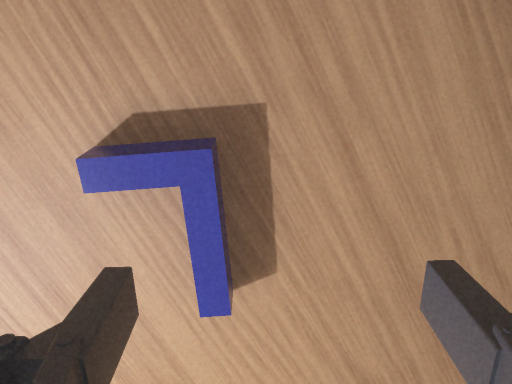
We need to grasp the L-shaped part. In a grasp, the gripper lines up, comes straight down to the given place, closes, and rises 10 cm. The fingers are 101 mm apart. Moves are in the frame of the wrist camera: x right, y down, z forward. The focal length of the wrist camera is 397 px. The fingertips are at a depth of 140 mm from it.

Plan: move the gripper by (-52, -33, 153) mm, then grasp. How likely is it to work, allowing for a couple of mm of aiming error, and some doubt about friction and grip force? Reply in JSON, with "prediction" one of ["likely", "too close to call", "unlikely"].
{"prediction": "too close to call"}

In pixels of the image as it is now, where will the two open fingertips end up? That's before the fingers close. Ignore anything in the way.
(127, 194) and (264, 191)

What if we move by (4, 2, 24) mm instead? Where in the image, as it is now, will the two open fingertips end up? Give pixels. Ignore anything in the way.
(163, 281) and (408, 276)

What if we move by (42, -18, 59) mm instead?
(255, 226) and (457, 222)

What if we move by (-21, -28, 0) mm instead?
(76, 212) and (364, 206)

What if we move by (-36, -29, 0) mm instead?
(32, 208) and (320, 202)

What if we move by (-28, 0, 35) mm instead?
(96, 271) and (326, 267)

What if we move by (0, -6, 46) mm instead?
(165, 254) and (381, 249)

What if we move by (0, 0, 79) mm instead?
(179, 255) and (362, 251)
